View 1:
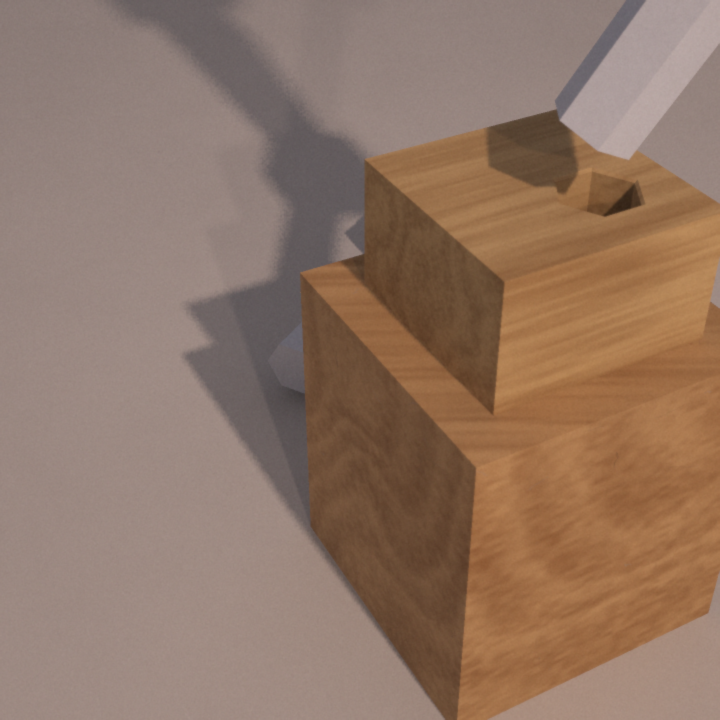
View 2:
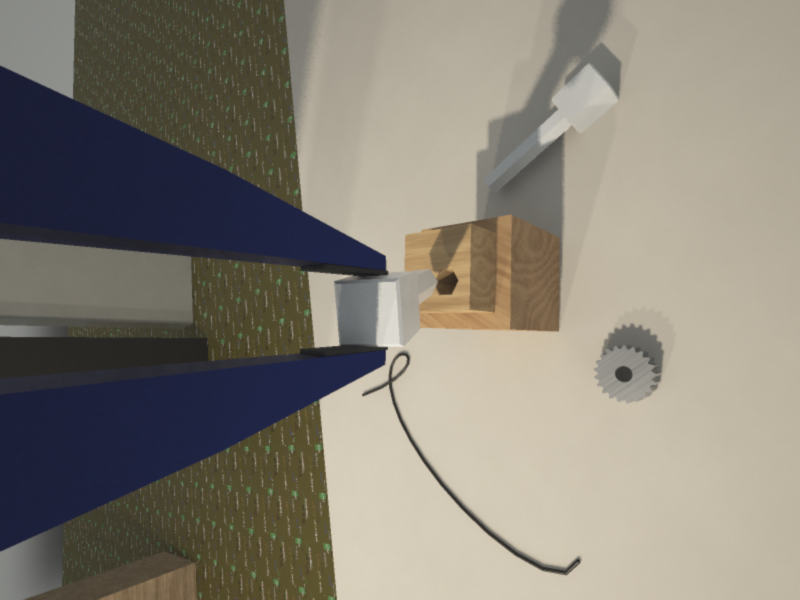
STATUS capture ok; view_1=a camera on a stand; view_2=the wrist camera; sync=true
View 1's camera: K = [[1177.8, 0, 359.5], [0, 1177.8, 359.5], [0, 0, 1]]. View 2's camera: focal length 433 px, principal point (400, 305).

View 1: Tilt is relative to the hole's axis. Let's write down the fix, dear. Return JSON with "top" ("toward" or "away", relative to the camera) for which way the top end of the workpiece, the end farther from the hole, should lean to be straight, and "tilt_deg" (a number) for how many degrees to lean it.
{"top": "toward", "tilt_deg": 8}
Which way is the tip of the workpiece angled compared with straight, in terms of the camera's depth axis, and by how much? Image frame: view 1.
Toward the camera, 8°
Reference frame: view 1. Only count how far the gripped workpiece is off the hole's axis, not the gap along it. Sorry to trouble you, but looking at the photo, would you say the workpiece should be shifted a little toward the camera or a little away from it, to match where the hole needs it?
away
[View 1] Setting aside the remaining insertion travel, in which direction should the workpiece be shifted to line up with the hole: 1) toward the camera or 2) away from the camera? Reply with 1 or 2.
2
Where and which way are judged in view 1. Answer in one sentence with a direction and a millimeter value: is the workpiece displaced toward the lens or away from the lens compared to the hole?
It is displaced 4.4 mm toward the lens.
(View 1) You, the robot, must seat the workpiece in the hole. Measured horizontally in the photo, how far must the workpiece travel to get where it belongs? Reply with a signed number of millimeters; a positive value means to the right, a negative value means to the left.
+2.4 mm
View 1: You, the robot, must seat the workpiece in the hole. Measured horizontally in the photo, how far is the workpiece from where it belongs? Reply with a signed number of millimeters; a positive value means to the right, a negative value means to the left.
-2.4 mm
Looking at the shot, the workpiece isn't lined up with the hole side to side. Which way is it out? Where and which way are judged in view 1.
Left
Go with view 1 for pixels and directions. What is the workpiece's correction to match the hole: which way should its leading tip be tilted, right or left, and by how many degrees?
Right, 29 degrees
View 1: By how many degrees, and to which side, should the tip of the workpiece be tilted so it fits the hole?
29° to the right
